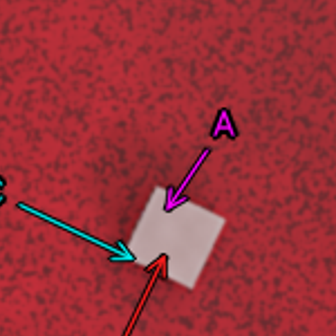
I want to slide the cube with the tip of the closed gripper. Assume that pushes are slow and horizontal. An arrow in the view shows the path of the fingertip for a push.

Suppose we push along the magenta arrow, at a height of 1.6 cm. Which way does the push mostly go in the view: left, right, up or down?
down

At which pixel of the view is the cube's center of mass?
(171, 237)

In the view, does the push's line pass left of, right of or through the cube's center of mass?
Left of it

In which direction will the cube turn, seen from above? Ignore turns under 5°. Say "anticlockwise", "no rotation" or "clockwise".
anticlockwise
